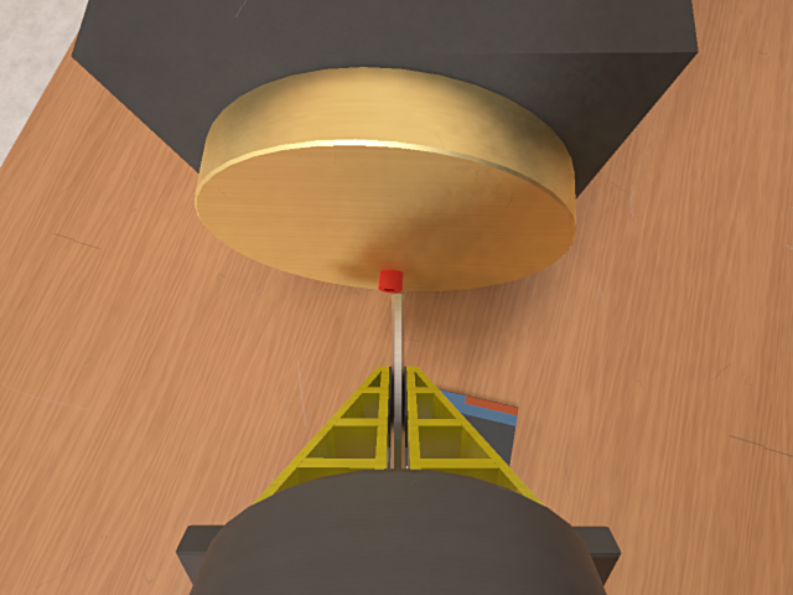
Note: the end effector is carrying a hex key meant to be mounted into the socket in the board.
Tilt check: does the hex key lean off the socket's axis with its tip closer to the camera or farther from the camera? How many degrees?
5° farther

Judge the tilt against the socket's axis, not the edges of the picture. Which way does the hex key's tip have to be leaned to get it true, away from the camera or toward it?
Toward

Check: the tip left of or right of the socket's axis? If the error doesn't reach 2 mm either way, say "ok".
Right

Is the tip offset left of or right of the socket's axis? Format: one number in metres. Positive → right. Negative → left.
0.0030

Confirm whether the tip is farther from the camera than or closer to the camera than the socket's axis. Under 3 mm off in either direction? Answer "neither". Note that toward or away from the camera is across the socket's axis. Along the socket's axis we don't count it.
neither

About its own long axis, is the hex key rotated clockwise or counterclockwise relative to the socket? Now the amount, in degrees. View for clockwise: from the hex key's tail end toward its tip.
Unclear from this view: probably between 23° clockwise and 23° counterclockwise. I'd look again from closer, or from another side.

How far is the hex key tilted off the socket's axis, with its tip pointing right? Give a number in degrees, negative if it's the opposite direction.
-4

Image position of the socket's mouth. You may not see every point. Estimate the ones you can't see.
(390, 290)

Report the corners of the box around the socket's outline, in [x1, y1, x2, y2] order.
[383, 288, 396, 291]

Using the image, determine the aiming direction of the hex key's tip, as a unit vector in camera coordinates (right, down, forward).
[0.00, -0.95, 0.31]

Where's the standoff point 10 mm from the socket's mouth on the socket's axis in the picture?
(388, 316)

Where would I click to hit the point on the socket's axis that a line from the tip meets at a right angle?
(389, 294)

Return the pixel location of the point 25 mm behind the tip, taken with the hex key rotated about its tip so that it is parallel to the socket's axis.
(393, 361)

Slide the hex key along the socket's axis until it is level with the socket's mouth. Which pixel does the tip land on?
(398, 291)
